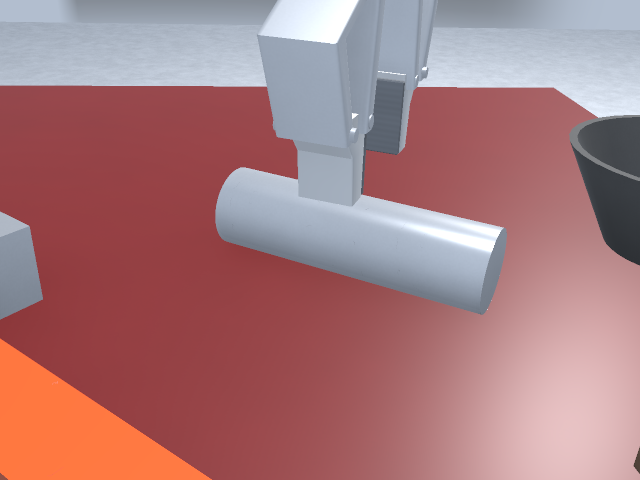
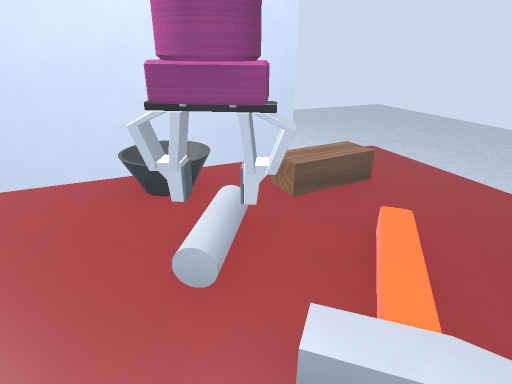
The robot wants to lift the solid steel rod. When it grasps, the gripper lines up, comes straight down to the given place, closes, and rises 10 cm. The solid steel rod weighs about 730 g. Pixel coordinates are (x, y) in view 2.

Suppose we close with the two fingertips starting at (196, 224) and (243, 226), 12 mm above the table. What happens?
It's held firmly, and lifts cleanly.
